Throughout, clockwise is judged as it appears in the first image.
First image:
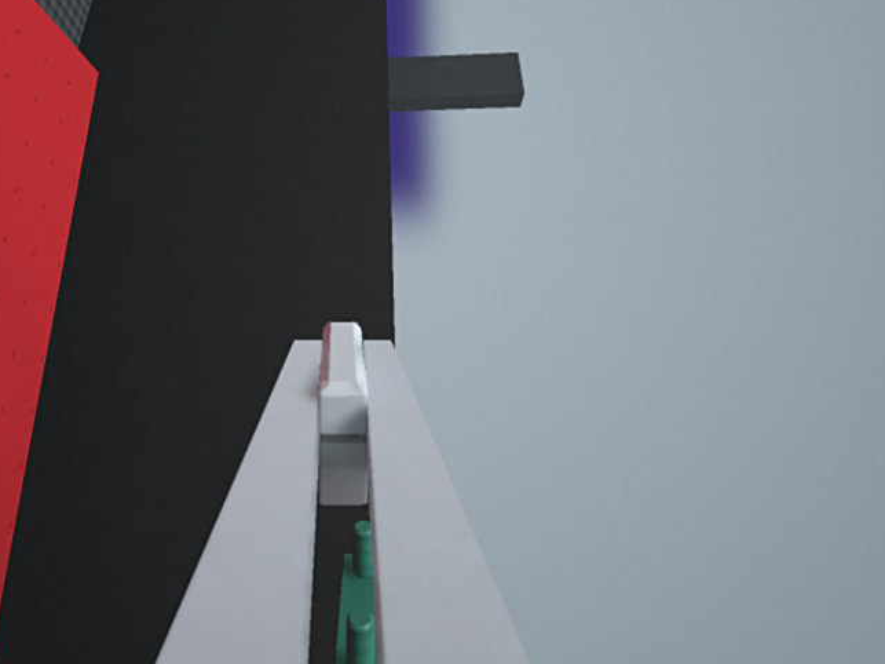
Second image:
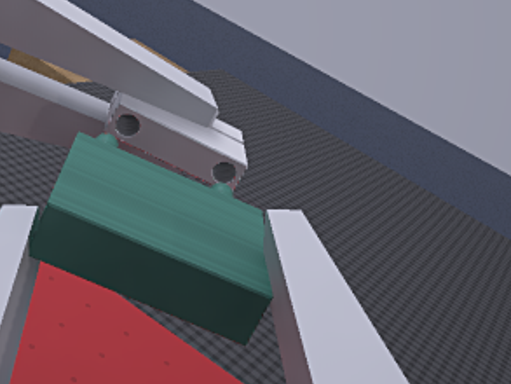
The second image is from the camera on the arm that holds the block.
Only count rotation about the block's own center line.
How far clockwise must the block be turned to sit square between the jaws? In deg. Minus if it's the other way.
22
